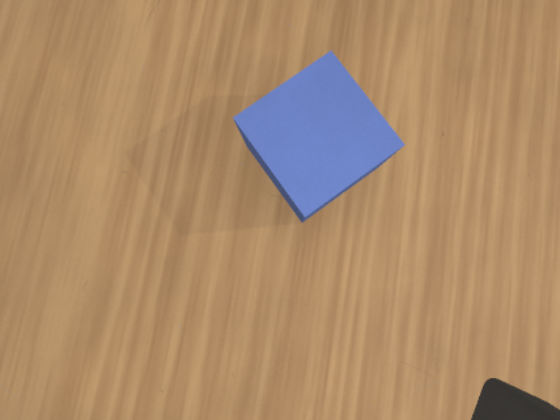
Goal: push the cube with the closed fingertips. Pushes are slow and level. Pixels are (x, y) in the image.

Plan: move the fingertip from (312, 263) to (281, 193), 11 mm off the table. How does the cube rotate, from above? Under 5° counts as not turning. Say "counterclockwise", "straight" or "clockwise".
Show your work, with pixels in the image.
In the image, it goes mostly up.
The center of mass is at (315, 145). Projected to the push's height, it's at (313, 151).
The push's line passes left of the center of mass.
Pushing up, left of the center of mass, turns it clockwise.
Answer: clockwise
